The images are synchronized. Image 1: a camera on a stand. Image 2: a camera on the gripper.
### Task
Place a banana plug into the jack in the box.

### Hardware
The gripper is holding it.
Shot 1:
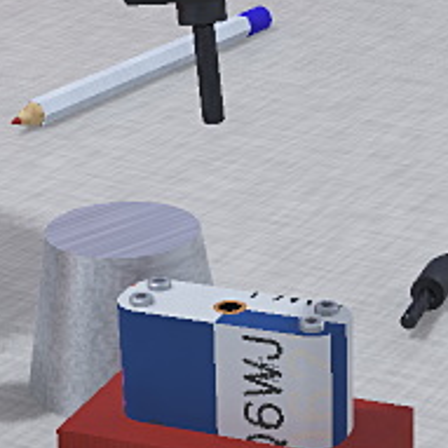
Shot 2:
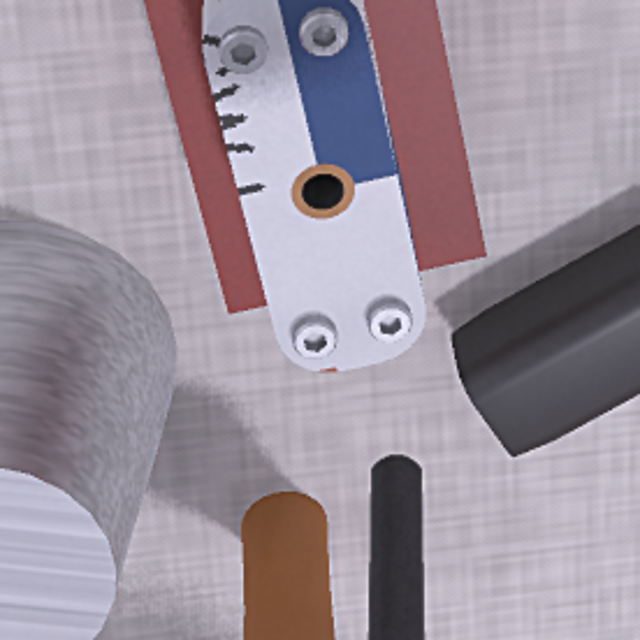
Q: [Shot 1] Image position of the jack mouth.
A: x=229, y=307

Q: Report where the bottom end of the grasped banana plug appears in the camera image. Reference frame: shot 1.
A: x=214, y=123

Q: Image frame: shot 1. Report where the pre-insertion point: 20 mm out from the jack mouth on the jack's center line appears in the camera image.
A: x=226, y=207

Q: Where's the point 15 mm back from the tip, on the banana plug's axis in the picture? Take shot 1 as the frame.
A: x=204, y=39

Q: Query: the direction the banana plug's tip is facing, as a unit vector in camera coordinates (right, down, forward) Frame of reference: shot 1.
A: [0.09, 0.96, 0.28]

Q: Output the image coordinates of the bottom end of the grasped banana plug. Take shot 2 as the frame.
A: x=396, y=466

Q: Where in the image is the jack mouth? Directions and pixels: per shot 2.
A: x=323, y=191

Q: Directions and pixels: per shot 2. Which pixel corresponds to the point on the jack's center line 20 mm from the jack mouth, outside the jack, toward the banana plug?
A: x=336, y=324

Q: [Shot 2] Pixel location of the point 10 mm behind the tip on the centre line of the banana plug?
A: x=396, y=587

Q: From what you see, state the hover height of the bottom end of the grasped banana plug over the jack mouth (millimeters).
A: 37 mm

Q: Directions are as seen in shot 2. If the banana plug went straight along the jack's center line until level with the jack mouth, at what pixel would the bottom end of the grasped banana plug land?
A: x=357, y=187

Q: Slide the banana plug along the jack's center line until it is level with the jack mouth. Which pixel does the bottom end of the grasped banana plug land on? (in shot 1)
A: x=220, y=313

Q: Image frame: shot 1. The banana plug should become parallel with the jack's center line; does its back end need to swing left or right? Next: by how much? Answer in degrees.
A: right, 4.3°

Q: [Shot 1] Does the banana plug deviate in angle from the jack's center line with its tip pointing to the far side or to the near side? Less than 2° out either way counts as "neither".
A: near side

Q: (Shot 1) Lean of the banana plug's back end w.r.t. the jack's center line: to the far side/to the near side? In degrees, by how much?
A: far side, 10.3°

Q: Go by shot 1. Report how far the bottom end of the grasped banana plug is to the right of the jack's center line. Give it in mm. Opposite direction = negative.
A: -2

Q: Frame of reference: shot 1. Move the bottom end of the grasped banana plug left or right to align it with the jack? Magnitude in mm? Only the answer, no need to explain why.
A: right, 2 mm

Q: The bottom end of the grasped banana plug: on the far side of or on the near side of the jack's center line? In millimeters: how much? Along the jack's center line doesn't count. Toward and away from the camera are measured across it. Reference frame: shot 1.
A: near side, 3 mm

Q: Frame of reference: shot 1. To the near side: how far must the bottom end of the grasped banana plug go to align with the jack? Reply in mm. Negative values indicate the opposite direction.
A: -3

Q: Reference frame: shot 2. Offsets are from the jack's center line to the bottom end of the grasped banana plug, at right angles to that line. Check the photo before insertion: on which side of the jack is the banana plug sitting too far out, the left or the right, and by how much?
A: The right, 3 mm

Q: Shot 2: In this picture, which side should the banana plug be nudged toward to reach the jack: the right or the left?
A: It should be nudged toward the left.

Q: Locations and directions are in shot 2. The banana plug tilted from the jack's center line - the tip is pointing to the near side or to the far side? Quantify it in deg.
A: near side, 8.8°
